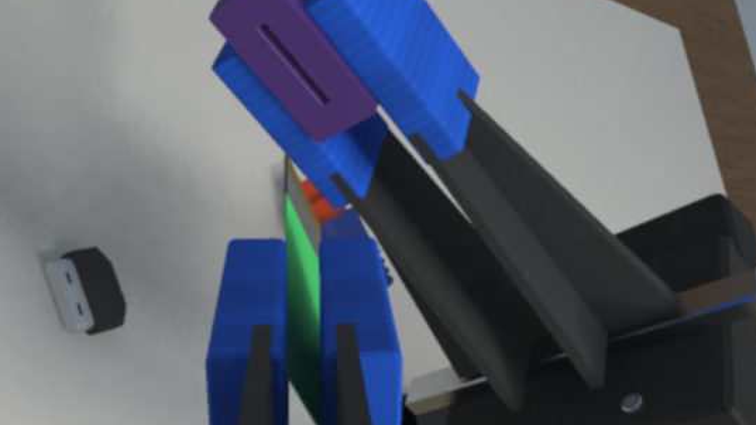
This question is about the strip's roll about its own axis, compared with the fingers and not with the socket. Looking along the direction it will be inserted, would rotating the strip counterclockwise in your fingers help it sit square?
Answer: No

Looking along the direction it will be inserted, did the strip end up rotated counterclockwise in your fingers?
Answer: Yes

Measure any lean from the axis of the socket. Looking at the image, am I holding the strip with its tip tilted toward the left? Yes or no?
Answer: Yes

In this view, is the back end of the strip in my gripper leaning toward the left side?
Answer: No

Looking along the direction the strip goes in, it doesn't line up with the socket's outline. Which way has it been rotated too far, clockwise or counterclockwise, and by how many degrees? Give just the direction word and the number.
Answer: clockwise 21.7

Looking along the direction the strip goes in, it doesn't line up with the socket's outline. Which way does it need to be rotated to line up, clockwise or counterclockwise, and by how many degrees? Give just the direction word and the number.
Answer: counterclockwise 21.7

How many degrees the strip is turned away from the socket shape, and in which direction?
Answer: 21.7° clockwise

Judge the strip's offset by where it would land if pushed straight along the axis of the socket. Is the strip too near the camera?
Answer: No

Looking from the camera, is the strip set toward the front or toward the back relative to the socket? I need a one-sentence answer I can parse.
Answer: It is set toward the back.

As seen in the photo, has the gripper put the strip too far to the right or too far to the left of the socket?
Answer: It has put it too far to the right.
